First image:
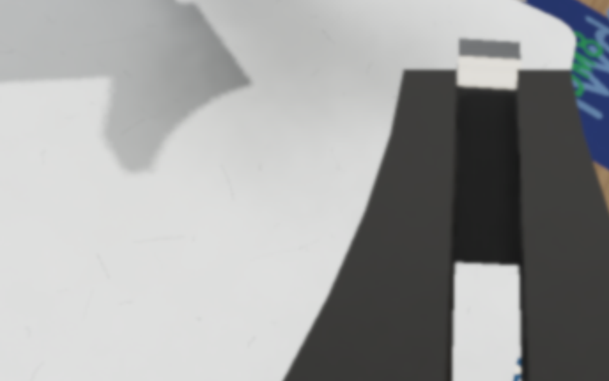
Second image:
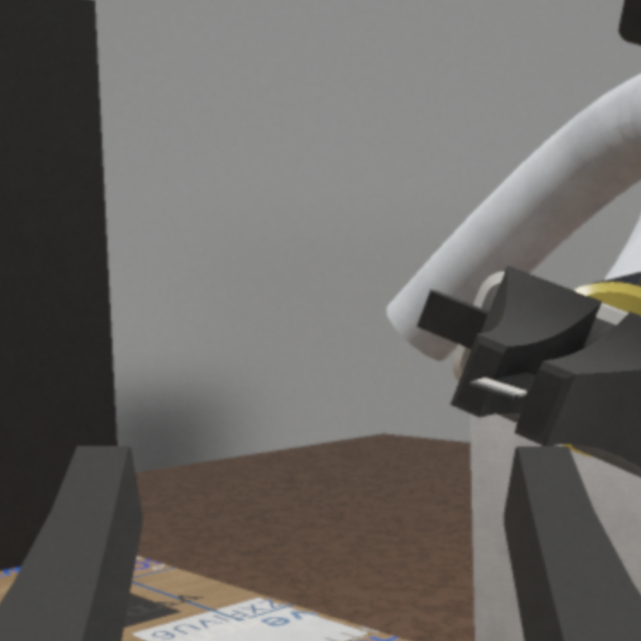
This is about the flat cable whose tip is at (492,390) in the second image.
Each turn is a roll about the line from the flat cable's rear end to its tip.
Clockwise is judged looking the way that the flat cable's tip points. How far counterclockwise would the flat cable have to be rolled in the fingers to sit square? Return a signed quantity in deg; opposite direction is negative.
5
